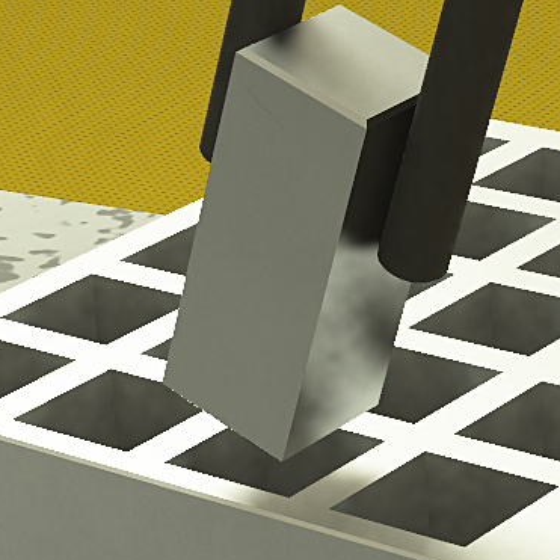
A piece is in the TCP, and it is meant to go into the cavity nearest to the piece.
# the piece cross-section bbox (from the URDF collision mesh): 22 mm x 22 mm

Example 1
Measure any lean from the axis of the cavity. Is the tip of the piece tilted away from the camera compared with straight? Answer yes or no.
yes
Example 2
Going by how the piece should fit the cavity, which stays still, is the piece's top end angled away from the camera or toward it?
The top end is angled 13 degrees toward the camera.
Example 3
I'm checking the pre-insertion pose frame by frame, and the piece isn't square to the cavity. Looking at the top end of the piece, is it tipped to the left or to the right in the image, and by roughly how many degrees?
To the right, about 14°
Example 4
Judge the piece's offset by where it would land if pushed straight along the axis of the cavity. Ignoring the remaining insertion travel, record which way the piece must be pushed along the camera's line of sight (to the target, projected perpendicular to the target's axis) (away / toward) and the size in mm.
Away, 6 mm
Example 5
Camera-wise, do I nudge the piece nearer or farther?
farther
